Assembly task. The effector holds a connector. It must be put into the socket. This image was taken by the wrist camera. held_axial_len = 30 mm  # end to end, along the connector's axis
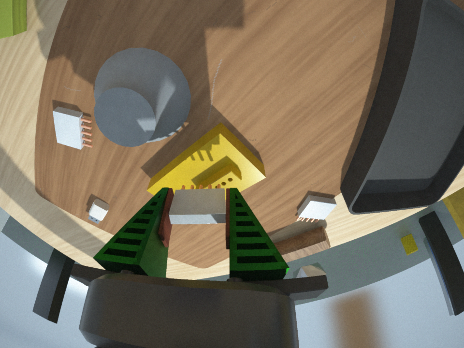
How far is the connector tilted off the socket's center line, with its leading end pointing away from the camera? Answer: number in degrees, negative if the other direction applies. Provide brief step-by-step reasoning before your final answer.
If it were straight, the connector would be seen about 47° from end-on
It's seen about 31° from end-on
Its rear end leans 47 - 31 = 16° nearer to the camera, so its leading end points further from the camera
So: 16

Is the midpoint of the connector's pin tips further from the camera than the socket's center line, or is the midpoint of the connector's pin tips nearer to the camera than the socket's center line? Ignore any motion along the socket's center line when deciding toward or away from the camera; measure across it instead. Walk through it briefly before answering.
Leading end at (201, 186), socket at (217, 187)
Gap along the axis ≈ 4.4 mm
Pushed straight in, it lands at (201, 180)
Its miss has a component of 5.3 px nearer to the camera
Scale that way ≈ 1.16 px/mm
Offset = 5.3 / 1.16 = 4.6 mm
So: Nearer

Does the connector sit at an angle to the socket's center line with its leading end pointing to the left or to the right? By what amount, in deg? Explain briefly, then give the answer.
Leading end at (201, 186)
20 mm back along its center line: (198, 206)
If it were straight, that would be at (197, 214)
The difference has a component of 0.8 px to the right
At about 1.98 px/mm, that's 0.8 / 1.98 = 0.4 mm
Its rear end leans asin(0.4 / 20) = 1° that way, so its leading end points to the left
So: 1° left

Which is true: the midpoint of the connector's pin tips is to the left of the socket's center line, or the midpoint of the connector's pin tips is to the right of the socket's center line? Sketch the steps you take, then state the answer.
Leading end at (201, 186), socket at (217, 187)
Gap along the axis ≈ 4.4 mm
Pushed straight in, it lands at (201, 180)
Its miss has a component of 16.0 px to the left
Scale that way ≈ 1.68 px/mm
Offset = 16.0 / 1.68 = 9.5 mm
So: Left

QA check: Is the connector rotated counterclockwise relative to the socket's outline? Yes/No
No

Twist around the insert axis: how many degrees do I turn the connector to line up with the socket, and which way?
40°, counterclockwise

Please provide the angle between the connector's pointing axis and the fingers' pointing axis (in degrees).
16

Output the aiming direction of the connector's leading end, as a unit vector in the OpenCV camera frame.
[-0.06, -0.47, 0.88]
